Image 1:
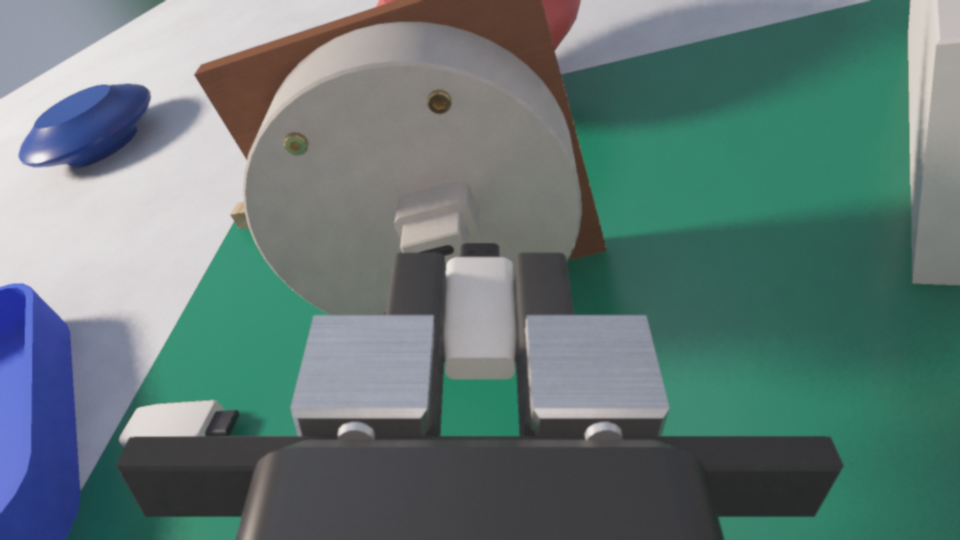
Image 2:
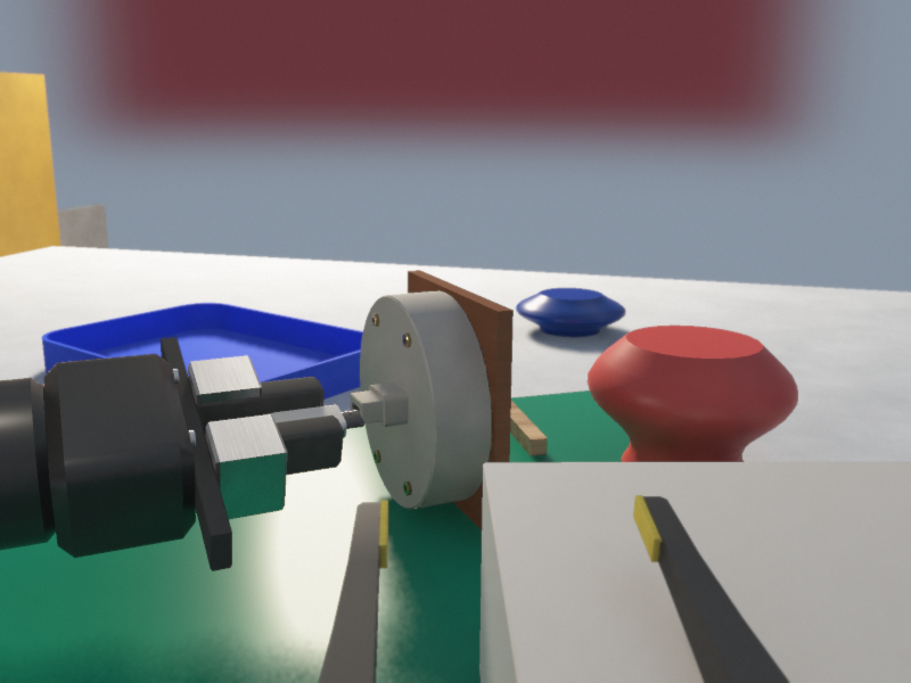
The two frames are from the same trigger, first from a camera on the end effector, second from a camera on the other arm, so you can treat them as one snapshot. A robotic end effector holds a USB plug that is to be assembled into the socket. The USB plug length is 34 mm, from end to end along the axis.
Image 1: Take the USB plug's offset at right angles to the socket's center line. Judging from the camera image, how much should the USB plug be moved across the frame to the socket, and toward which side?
9.5 mm toward the left
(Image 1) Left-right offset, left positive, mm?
-9.5 mm
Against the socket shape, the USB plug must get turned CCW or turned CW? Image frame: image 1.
CCW
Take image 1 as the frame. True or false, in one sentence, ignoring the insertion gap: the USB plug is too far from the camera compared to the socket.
False, it is not too far from the camera.
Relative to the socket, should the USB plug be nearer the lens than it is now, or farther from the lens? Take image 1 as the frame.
Farther
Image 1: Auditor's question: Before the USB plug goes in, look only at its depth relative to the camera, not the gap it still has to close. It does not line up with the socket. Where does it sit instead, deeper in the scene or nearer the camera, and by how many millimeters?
Nearer the camera, 3.4 mm
